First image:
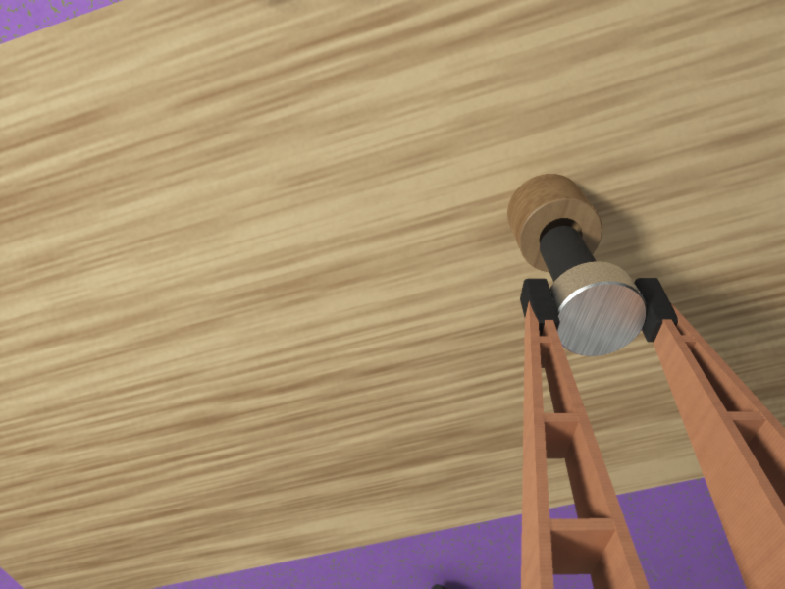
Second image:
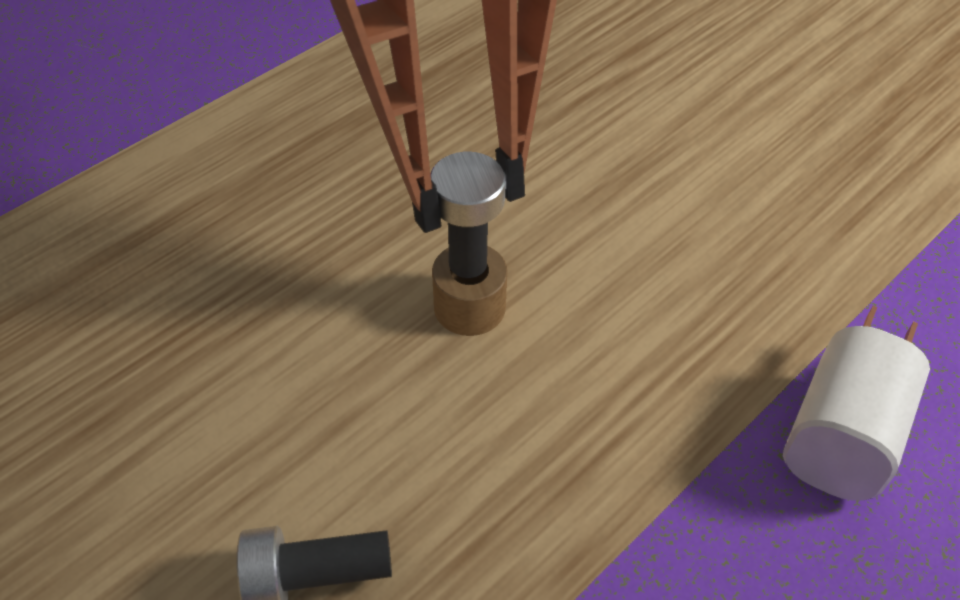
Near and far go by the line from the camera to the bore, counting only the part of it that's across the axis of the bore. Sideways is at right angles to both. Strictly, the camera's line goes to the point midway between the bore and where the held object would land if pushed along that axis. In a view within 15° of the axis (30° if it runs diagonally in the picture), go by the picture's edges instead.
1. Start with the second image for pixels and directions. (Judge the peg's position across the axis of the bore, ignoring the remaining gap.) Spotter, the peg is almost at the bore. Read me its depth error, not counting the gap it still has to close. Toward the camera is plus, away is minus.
-1.6 mm
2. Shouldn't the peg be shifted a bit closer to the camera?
Yes
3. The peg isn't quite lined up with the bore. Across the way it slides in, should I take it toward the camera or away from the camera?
toward
